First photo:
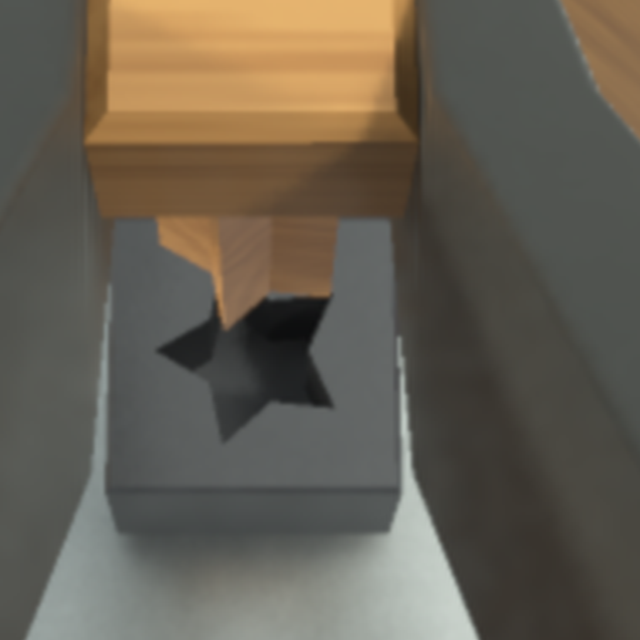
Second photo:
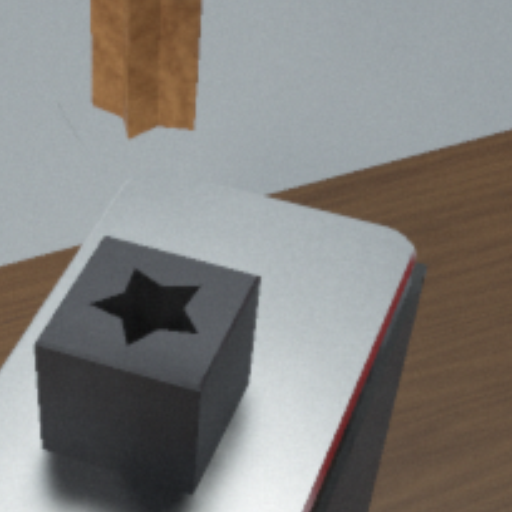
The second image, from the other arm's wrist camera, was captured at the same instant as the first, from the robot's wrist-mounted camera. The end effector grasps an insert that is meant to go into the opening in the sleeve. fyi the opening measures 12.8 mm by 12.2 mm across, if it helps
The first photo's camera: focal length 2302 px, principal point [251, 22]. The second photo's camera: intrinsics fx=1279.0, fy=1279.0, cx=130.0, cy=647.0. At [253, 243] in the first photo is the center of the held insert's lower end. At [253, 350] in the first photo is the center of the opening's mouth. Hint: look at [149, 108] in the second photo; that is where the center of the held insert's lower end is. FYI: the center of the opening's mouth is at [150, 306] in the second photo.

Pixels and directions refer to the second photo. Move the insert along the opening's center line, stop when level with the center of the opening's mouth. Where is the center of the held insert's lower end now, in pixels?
[145, 305]

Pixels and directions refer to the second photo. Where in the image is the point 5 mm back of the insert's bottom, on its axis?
[150, 57]

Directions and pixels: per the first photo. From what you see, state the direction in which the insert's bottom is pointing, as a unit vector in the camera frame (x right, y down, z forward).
[0.00, 0.37, 0.93]

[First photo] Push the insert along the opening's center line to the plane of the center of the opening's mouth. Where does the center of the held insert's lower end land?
[253, 342]

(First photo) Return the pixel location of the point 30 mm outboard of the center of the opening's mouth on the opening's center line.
[254, 219]

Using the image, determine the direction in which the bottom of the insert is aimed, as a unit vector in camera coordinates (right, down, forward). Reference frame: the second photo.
[-0.01, 0.56, 0.83]

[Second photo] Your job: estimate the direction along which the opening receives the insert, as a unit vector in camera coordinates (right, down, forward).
[-0.01, 0.57, 0.82]

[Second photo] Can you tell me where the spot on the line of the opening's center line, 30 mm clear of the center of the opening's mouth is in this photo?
[156, 42]

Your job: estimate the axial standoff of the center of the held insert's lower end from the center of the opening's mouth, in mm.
23 mm

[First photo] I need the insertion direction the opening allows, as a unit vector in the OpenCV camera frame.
[0.00, 0.37, 0.93]
